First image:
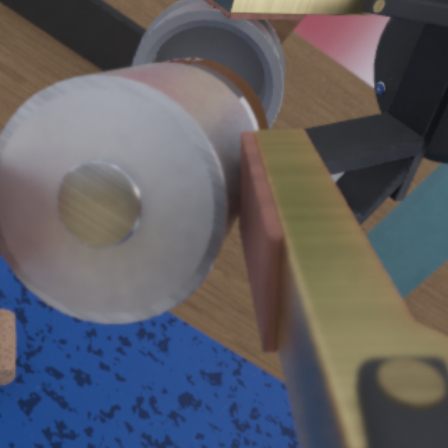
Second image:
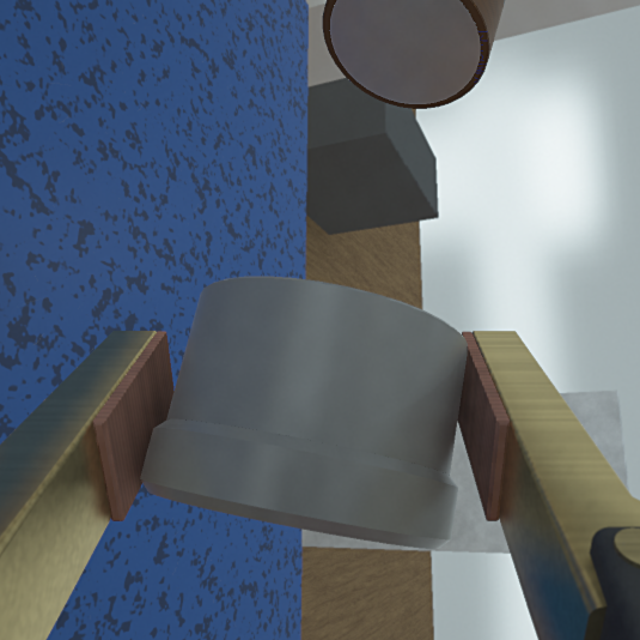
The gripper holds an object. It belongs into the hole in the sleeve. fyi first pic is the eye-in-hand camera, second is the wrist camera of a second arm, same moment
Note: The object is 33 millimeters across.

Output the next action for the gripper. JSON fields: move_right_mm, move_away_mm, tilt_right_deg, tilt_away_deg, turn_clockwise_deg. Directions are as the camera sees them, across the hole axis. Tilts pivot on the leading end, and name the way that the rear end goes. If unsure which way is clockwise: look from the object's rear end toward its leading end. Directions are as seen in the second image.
{"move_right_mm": -2.2, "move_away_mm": -0.4, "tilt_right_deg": -7, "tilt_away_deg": -8, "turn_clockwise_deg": 0}
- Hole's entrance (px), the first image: (205, 86)
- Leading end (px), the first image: (190, 136)
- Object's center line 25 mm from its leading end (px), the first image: (163, 156)
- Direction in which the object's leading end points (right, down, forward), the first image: [0.24, -0.12, 0.96]
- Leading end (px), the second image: (403, 45)
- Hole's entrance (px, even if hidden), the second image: (334, 326)
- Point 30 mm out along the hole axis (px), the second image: (366, 168)
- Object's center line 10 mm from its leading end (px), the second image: (416, 10)
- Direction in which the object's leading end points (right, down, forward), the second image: [-0.28, 0.87, -0.40]
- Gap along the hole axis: 57.6 mm
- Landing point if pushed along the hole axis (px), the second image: (346, 329)
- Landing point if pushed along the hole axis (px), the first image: (205, 79)
